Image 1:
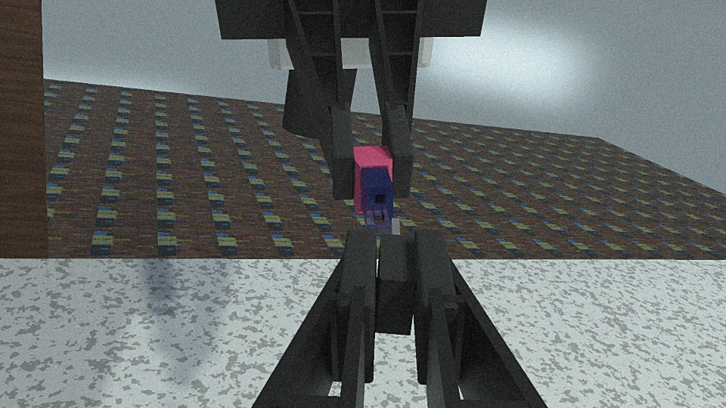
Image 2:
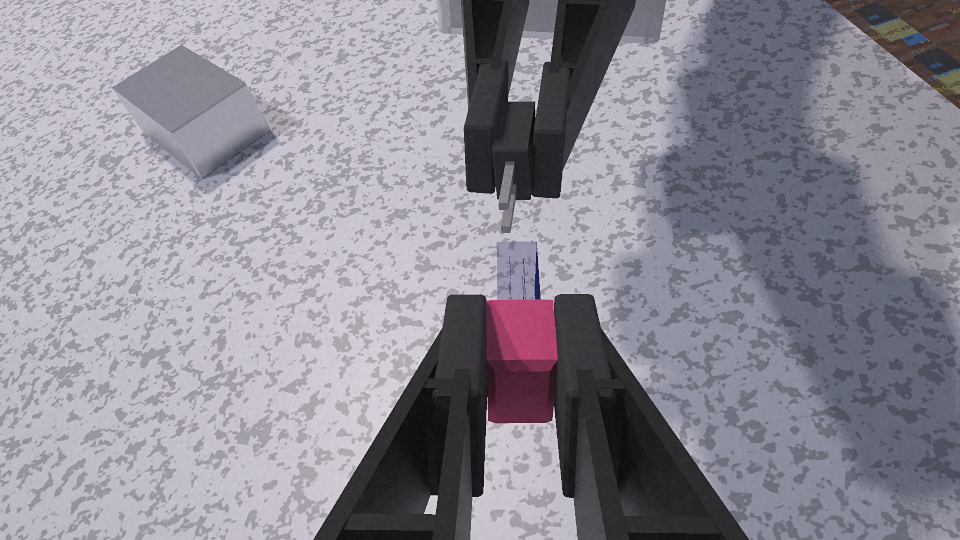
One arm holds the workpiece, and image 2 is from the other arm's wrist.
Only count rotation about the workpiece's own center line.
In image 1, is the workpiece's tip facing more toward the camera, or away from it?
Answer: Away
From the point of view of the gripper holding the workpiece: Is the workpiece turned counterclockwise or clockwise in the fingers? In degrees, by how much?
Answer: Clockwise, 4 degrees
